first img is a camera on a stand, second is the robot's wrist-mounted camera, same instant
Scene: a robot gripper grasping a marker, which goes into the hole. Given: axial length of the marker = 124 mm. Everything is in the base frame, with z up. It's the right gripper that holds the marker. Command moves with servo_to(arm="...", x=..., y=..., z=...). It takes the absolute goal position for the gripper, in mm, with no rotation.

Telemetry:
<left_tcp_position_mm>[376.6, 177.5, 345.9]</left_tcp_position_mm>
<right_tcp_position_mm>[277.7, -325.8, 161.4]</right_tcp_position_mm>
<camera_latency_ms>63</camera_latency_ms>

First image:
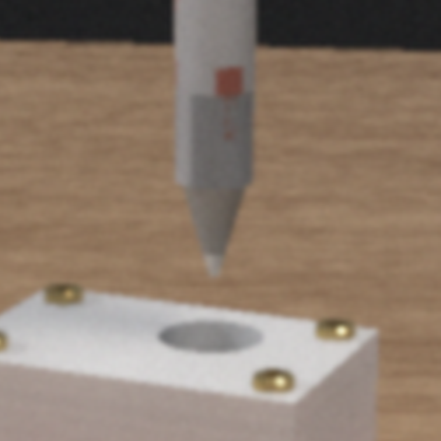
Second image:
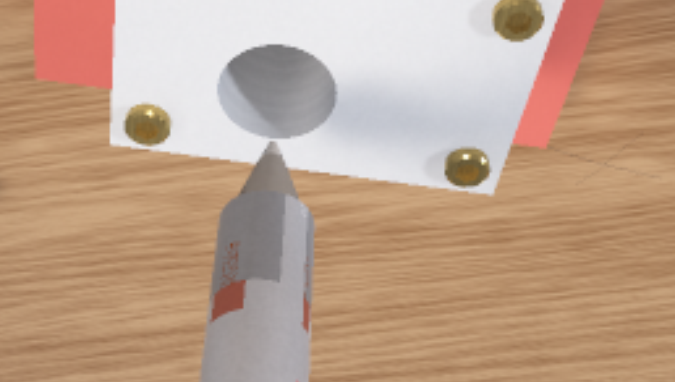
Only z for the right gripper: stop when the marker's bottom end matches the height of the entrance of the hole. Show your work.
Now at [277.7, -325.8, 161.4]
Move by [0.0, 0.0, -9.8]
x: 277.7 + 0.0 = 277.7
y: -325.8 + 0.0 = -325.8
z: 161.4 - 9.8 = 151.6
=> servo_to(arm="right", x=277.7, y=-325.8, z=151.6)

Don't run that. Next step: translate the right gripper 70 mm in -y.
servo_to(arm="right", x=277.7, y=-395.8, z=161.4)
